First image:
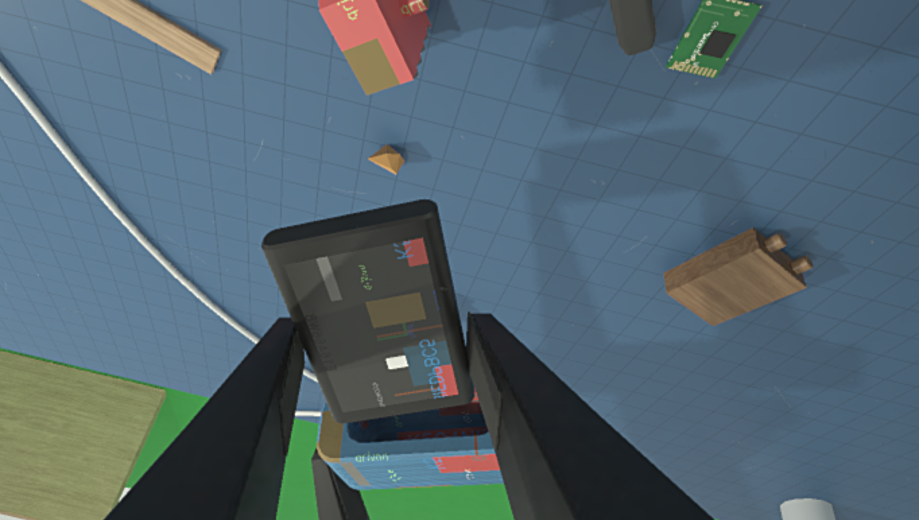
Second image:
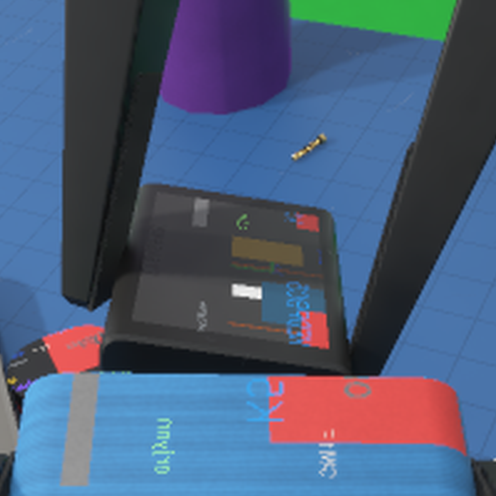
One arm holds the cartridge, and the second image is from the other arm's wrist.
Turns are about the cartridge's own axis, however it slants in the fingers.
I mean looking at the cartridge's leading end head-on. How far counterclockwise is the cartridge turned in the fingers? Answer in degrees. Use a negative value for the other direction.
2
